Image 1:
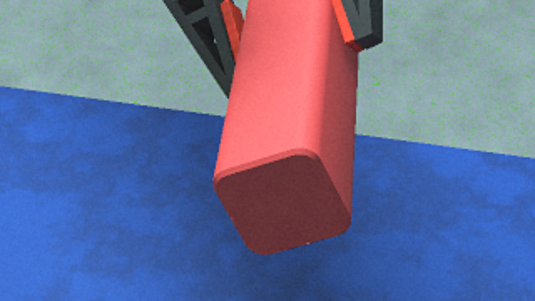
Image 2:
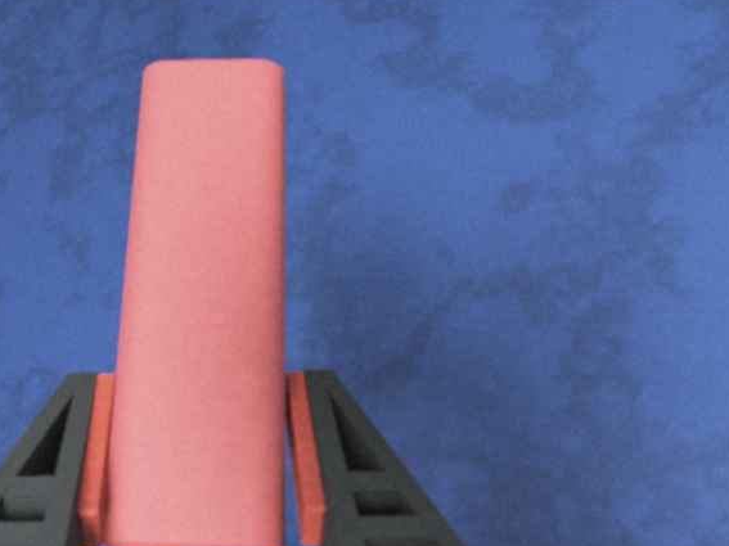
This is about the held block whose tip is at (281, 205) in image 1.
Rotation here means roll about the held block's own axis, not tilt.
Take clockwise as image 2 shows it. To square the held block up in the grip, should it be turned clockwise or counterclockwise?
clockwise
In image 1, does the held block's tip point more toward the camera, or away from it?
toward
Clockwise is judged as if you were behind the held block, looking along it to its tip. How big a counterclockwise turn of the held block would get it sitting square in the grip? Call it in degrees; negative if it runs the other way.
-5
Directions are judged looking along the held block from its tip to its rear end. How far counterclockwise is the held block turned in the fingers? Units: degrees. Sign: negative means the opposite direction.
-5
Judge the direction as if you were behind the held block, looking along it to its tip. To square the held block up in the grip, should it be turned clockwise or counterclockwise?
clockwise
